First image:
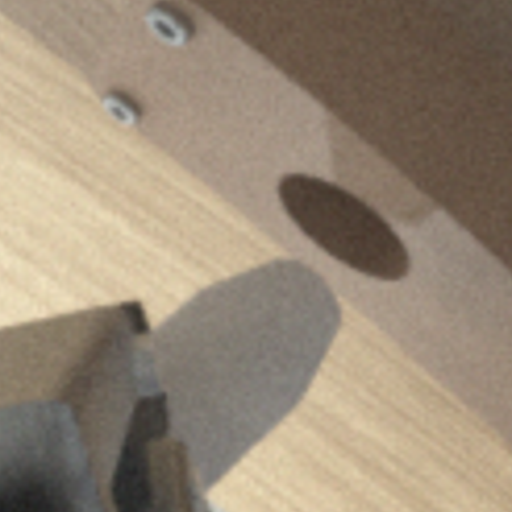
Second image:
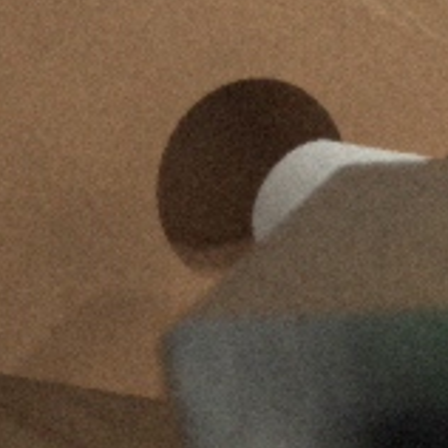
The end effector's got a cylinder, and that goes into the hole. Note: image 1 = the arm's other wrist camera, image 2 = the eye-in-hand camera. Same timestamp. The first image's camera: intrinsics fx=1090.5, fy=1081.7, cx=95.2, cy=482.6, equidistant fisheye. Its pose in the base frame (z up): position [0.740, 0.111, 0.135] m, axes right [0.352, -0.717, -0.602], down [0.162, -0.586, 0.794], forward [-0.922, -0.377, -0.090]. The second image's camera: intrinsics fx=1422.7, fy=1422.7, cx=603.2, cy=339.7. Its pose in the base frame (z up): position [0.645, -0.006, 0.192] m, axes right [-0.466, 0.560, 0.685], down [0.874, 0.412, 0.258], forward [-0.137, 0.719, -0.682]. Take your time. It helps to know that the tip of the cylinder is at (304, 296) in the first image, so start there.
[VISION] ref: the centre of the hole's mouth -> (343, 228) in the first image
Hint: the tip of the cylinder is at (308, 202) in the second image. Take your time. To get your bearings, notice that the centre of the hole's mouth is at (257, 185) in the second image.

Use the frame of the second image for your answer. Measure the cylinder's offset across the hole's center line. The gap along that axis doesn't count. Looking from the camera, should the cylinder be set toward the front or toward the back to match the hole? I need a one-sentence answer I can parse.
It should be set toward the back.
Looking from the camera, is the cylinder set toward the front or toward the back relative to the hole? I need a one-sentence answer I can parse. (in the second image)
It is set toward the front.
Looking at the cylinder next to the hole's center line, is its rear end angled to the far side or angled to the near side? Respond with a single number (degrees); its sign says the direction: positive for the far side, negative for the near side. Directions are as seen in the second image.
12
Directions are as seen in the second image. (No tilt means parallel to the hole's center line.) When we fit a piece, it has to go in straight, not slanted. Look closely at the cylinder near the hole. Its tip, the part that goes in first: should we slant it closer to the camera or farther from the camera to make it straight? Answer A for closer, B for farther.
B
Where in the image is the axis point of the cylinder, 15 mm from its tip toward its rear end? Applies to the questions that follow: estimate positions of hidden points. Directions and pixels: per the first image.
(219, 373)
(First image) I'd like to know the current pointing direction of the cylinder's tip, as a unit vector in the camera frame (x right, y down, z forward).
[0.70, -0.65, 0.30]
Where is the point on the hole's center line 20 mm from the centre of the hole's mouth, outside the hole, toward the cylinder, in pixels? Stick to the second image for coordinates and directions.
(389, 232)
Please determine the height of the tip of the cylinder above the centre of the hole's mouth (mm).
9.9
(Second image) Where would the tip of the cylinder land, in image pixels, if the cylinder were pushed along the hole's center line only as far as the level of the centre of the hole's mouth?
(246, 180)
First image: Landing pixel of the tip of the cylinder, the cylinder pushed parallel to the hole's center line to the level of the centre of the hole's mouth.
(349, 234)
